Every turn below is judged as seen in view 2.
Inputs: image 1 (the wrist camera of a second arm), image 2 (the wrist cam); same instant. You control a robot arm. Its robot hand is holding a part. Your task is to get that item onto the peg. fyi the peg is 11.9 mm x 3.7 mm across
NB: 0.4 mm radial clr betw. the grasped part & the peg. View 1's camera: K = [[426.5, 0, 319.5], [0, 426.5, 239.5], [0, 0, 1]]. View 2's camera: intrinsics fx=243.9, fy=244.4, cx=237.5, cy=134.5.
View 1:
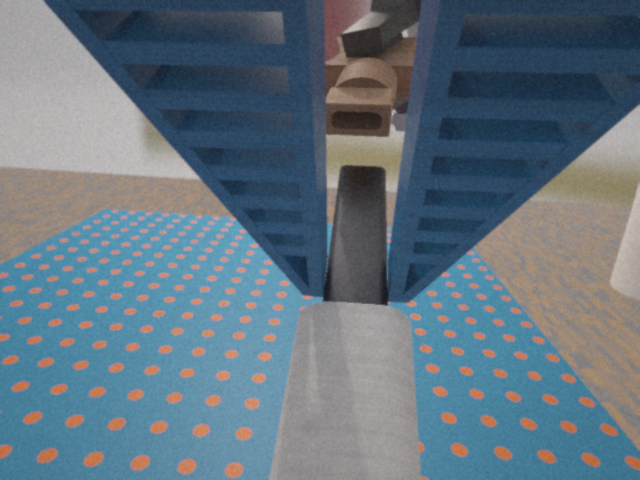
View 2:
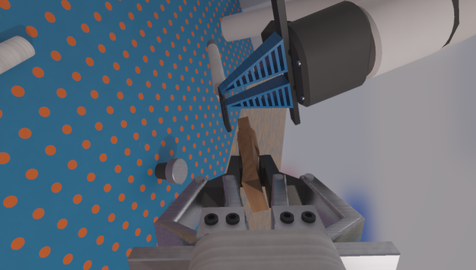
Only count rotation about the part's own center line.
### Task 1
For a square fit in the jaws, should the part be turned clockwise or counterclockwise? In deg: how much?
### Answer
Clockwise, 13°
